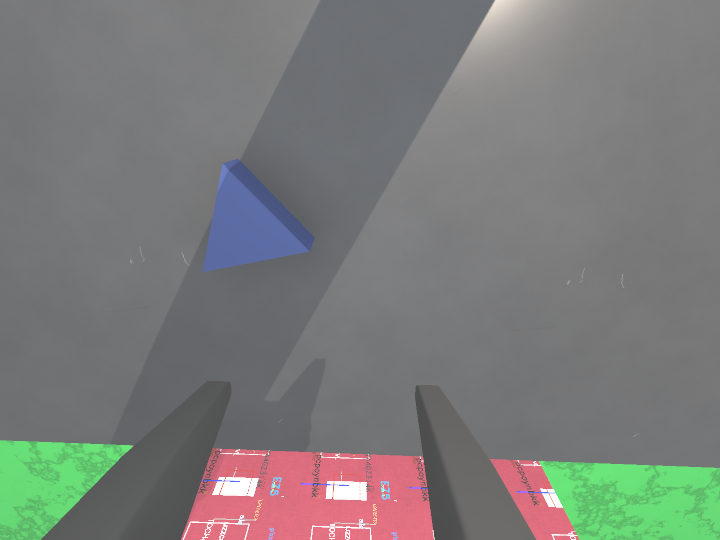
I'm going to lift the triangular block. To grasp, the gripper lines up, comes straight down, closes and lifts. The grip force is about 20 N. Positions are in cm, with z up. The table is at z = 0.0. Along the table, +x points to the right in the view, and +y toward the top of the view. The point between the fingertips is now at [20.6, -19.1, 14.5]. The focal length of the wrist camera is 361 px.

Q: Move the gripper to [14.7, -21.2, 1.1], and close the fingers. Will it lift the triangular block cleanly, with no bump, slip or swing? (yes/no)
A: no

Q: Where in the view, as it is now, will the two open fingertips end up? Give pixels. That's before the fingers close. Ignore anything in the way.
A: [214, 276] and [300, 278]

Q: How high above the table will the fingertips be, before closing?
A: 1.1 cm
